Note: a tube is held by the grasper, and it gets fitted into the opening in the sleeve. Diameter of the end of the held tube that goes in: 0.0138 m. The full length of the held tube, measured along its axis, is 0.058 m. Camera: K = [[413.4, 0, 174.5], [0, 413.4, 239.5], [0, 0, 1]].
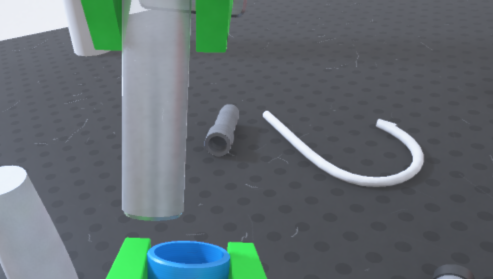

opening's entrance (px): (188, 252)
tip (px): (153, 214)
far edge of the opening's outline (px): (187, 242)
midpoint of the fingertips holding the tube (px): (154, 5)
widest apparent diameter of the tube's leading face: 54 px
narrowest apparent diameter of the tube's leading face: 12 px
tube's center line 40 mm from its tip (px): (156, 19)
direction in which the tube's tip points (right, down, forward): [-0.03, 0.96, 0.28]
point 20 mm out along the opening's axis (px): (192, 166)
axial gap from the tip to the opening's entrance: 9.0 mm
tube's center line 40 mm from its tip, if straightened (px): (156, 19)
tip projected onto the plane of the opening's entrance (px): (152, 251)
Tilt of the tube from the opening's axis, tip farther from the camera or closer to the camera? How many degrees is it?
0°
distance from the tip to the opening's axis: 8.6 mm
